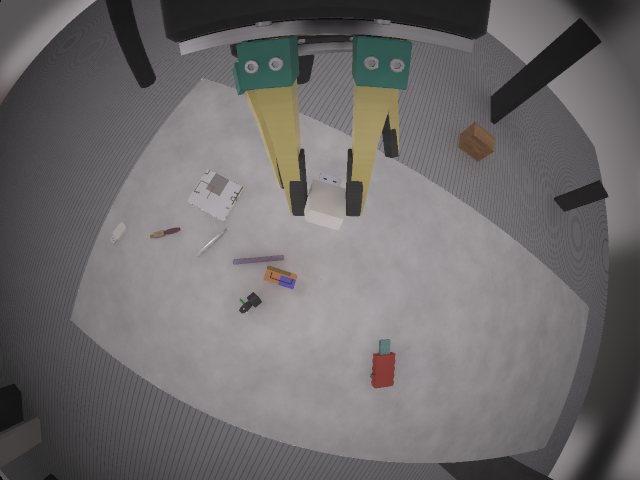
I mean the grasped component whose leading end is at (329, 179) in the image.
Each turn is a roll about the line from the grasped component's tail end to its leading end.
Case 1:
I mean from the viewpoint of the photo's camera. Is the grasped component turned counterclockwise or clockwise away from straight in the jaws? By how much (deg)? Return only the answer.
17 degrees clockwise
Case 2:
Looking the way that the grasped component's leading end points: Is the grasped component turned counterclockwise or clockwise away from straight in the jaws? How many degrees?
17 degrees clockwise
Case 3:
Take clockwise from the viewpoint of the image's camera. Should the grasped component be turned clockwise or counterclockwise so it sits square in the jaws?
counterclockwise
